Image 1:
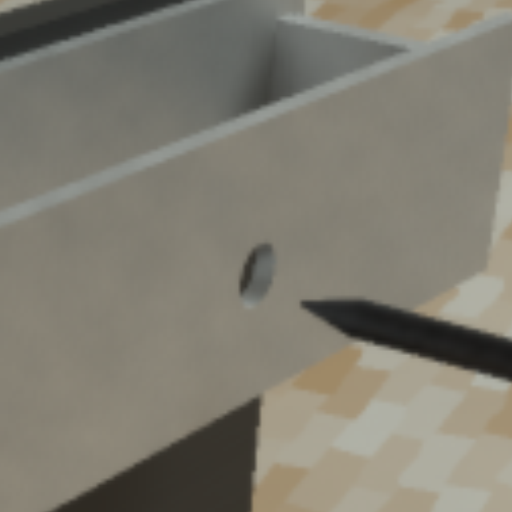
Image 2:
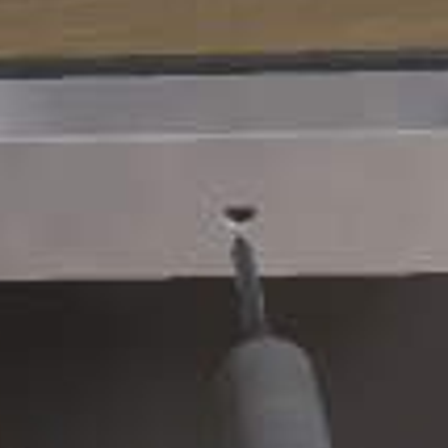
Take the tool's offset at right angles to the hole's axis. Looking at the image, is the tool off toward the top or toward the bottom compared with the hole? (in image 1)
It's off toward the bottom of the image.
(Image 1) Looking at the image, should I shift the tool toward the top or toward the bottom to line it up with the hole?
Shift it toward the top of the image.
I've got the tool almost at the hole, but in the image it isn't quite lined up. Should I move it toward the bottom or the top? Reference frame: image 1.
top
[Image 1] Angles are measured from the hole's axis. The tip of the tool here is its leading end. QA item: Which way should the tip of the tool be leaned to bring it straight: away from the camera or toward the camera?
The tip should be leaned 8.9° away from the camera.
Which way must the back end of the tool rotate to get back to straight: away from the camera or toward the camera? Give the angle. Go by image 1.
Toward the camera, 8.9°
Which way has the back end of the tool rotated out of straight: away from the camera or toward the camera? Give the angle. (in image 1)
Away from the camera, 8.9°
